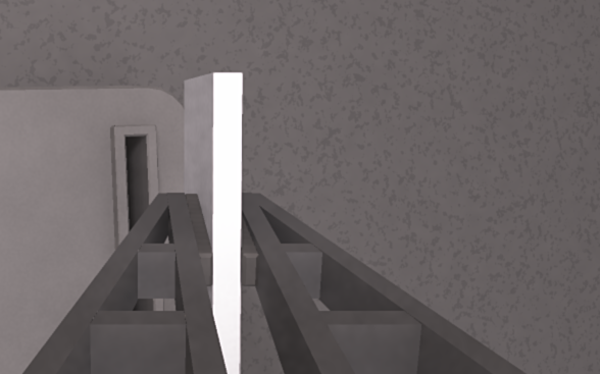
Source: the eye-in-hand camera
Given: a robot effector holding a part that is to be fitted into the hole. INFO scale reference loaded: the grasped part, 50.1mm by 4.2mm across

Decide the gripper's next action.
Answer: Tilt the part's back end 9° toward the top of the picture and 18° further from the camera, pivoting on its leading end. Shift the part 14.8 mm toward the bottom of the picture and 4.9 mm nearer to the camera. Then guide it straight in.
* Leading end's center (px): (192, 186)
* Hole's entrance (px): (140, 238)
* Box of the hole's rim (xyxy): [125, 135, 155, 342]
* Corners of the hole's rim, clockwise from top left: (125, 136), (146, 135), (155, 339), (134, 342)
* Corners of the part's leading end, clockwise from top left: (184, 80), (202, 80), (201, 290), (183, 290)
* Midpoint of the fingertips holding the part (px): (208, 206)
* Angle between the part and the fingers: 10°
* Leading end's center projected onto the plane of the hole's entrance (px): (169, 184)
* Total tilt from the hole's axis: 20°
